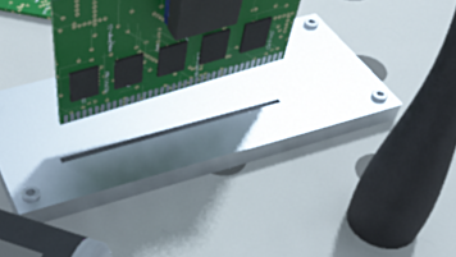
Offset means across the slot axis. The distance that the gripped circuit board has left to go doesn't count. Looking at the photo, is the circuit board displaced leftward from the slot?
Yes
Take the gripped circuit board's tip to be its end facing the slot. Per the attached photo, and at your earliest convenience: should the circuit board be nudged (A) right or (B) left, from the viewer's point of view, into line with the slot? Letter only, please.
A
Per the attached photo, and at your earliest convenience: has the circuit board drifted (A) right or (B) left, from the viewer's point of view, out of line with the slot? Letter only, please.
B
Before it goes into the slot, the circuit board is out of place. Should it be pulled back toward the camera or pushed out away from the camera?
Pulled back
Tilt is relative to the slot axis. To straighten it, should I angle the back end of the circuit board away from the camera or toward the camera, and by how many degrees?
Away from the camera, 6 degrees
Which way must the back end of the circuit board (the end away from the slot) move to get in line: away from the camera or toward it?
Away from the camera
